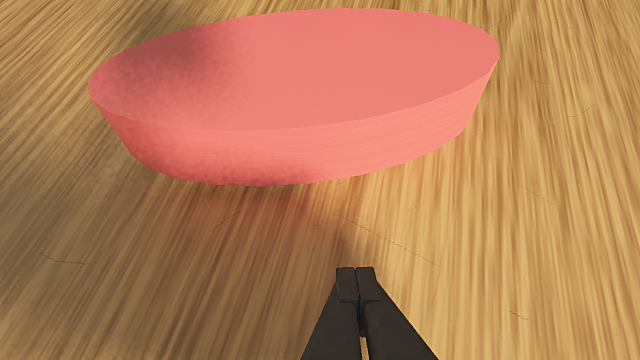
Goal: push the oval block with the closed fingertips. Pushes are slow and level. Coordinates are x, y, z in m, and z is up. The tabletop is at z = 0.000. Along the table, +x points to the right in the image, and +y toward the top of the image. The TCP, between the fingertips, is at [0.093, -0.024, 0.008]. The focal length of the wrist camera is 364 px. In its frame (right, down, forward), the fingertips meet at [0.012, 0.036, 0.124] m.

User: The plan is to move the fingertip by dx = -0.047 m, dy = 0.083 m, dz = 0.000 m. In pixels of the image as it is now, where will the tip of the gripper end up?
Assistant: [245, 109]

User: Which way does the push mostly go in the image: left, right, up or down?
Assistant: up

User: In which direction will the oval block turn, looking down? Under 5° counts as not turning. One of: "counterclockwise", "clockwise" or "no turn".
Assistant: clockwise

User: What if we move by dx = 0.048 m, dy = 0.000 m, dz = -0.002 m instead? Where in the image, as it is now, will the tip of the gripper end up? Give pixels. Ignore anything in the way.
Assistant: [495, 285]

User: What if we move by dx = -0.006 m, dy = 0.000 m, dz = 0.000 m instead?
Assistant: [338, 284]
